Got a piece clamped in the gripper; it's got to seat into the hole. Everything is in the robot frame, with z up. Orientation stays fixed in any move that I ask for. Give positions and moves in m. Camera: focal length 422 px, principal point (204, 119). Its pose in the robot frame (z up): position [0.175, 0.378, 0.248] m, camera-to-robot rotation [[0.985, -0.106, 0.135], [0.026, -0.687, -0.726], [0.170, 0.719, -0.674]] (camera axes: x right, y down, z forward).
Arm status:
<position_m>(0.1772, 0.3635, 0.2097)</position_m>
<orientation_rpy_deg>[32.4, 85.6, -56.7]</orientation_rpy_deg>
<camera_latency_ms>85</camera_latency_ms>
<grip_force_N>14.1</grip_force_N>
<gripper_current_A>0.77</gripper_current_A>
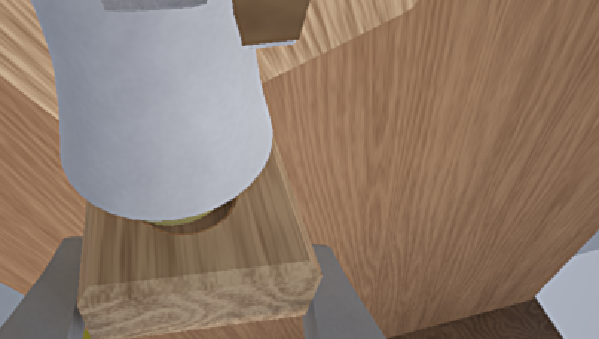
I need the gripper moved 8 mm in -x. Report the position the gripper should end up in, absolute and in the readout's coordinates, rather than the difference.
(0.1692, 0.3635, 0.2097)
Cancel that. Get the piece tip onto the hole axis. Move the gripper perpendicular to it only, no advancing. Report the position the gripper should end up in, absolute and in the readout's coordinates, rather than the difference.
(0.1793, 0.3631, 0.2041)
